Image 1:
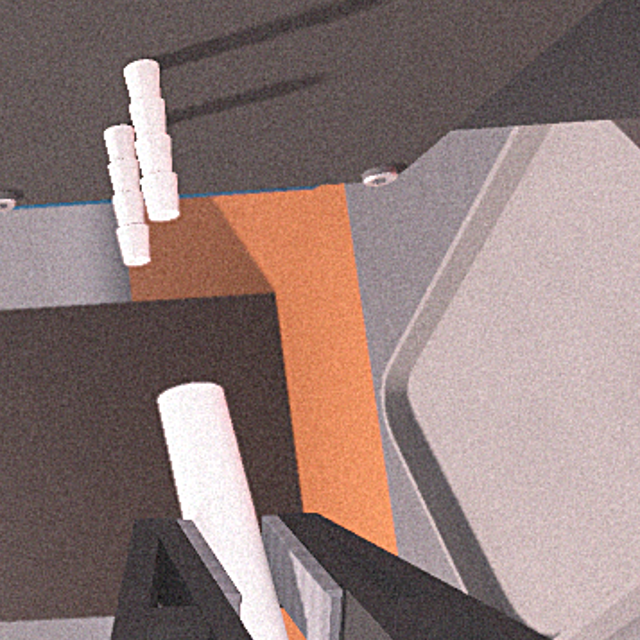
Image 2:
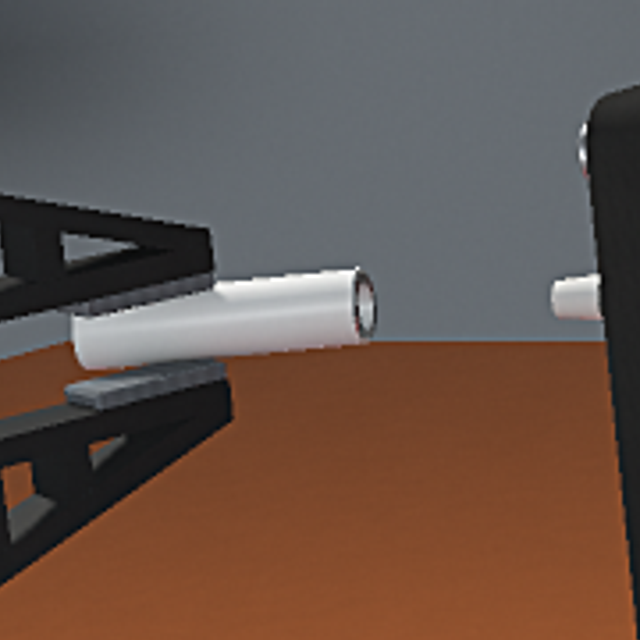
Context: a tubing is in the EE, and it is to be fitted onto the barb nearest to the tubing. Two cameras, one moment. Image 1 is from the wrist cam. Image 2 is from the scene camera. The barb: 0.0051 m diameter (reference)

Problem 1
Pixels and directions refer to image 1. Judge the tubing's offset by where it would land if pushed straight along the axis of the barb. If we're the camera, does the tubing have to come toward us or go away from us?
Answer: toward us
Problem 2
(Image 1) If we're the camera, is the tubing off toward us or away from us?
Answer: away from us
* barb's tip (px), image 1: (164, 215)
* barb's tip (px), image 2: (559, 299)
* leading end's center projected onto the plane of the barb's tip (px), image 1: (162, 219)
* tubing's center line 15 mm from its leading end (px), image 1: (217, 508)
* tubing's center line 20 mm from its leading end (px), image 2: (195, 322)
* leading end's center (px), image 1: (189, 393)
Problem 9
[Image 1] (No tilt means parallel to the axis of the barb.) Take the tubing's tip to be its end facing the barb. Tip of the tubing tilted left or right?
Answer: Left
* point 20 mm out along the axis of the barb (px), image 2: (396, 305)
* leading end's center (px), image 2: (365, 305)
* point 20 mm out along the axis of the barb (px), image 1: (186, 356)
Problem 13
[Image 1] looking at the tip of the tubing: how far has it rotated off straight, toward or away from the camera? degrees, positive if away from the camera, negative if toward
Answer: +11.3°
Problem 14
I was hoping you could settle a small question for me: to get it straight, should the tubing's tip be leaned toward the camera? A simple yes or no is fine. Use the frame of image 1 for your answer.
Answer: Yes
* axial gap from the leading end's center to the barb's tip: 24.7 mm
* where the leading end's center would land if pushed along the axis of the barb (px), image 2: (565, 297)
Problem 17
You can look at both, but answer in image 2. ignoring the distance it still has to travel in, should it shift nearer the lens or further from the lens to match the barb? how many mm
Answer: nearer the lens, 1.5 mm
